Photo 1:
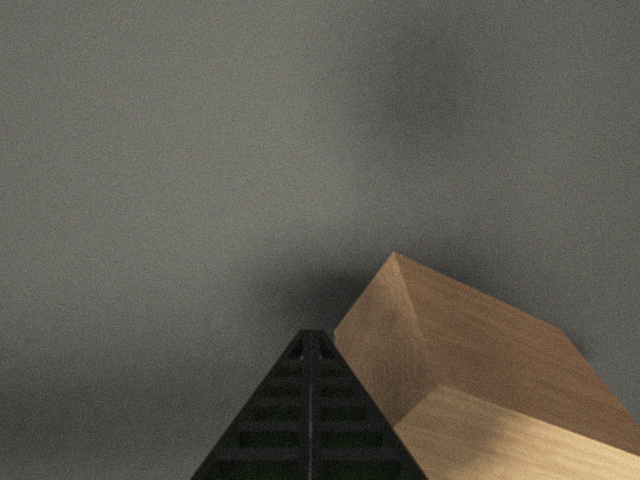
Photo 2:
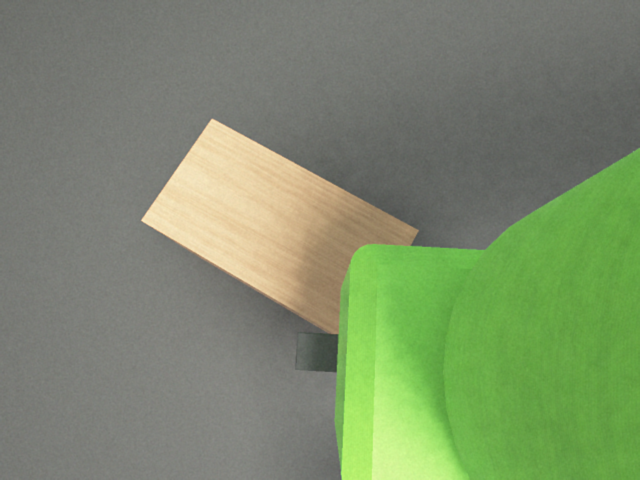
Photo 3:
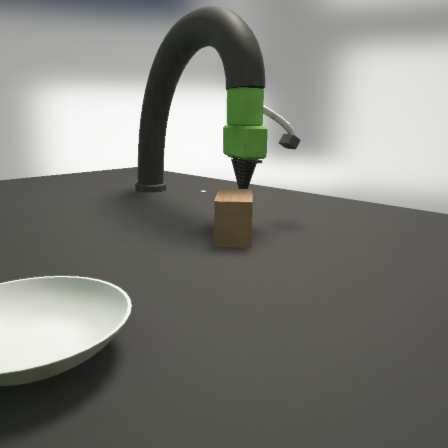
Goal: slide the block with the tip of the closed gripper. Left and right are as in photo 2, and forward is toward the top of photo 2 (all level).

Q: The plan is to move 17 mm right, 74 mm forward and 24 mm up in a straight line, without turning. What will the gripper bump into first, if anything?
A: Nothing
